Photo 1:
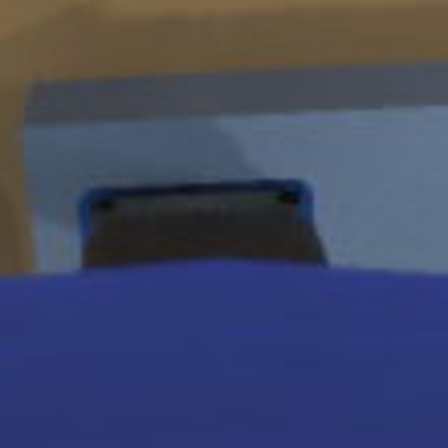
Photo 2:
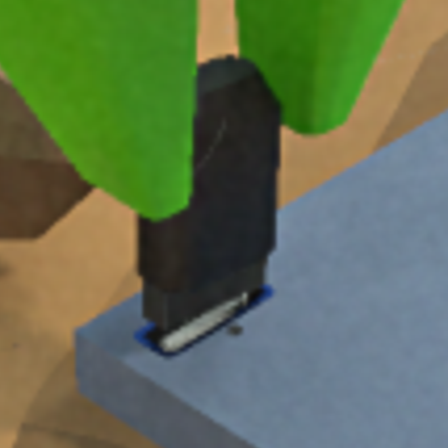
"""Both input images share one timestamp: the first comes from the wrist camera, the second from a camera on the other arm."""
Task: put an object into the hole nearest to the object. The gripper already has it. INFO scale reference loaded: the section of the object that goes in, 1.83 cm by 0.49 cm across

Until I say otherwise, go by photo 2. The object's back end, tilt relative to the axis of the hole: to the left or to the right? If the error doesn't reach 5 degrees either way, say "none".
none
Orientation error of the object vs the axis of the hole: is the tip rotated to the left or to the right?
Left
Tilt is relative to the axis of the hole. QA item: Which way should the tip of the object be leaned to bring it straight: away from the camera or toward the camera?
The tip should be leaned 5° away from the camera.
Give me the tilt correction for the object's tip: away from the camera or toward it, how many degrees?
Away from the camera, 5°
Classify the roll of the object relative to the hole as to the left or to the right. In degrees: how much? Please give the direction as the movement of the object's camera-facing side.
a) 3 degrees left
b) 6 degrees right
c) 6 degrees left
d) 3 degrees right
a
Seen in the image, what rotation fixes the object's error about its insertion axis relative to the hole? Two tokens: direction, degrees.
anticlockwise 3
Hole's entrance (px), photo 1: [196, 221]
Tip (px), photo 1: [196, 232]
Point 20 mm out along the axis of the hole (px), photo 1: [194, 340]
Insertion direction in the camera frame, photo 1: [-0.04, -0.42, 0.91]
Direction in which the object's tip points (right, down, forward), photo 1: [-0.13, -0.39, 0.91]
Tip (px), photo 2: [204, 301]
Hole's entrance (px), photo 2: [205, 313]
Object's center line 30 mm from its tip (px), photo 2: [211, 99]
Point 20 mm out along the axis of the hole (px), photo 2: [202, 189]
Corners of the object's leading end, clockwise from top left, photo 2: [140, 317], [242, 270], [267, 285], [165, 333]
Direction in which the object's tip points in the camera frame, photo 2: [-0.01, 0.84, 0.54]
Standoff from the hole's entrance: 2.1 mm
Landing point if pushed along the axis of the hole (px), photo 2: [205, 313]
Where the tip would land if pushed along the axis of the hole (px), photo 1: [196, 221]
